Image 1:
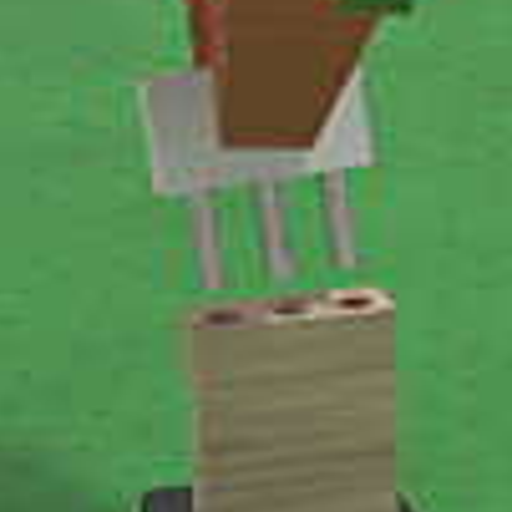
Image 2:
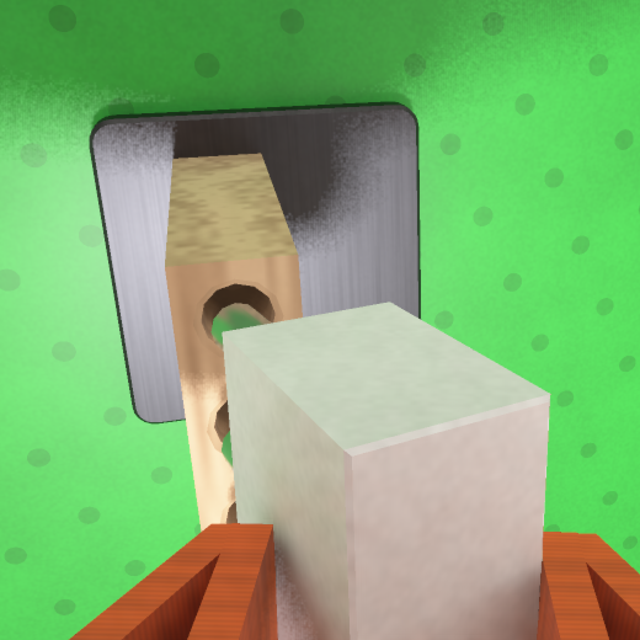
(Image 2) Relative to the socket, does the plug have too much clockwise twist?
Yes.

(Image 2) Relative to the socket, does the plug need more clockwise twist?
No.

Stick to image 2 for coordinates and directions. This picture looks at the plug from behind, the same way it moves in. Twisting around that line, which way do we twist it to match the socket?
Counterclockwise.

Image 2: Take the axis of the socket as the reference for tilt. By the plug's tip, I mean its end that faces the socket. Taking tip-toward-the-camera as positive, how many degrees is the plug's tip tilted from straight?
-3.5 degrees

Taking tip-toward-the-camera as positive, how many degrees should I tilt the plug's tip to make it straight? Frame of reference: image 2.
3.5 degrees

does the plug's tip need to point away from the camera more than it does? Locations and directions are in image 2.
no

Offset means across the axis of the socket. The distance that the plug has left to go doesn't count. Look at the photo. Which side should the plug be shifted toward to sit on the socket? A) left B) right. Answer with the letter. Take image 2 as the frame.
B

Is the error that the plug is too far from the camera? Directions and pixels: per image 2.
No

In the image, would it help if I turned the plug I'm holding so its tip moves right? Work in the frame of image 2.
Yes
